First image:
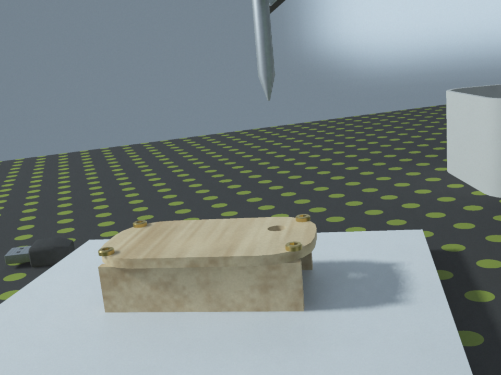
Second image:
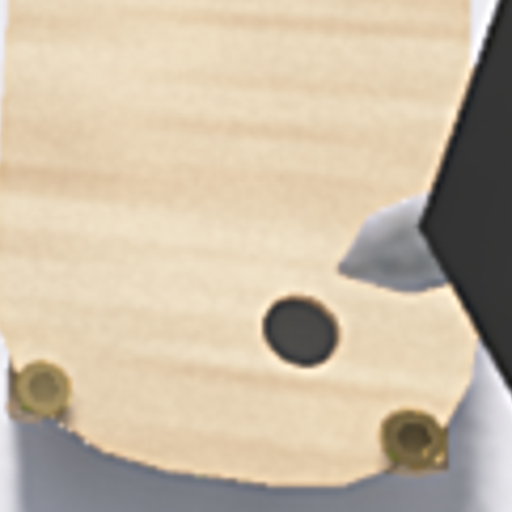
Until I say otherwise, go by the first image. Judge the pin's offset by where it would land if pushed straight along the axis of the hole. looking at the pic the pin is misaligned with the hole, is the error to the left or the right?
to the right
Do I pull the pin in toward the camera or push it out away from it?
Push it out away from the camera, 2.3 mm.
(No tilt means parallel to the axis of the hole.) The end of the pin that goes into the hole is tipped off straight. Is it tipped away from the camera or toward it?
toward
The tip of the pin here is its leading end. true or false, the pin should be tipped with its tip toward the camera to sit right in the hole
false
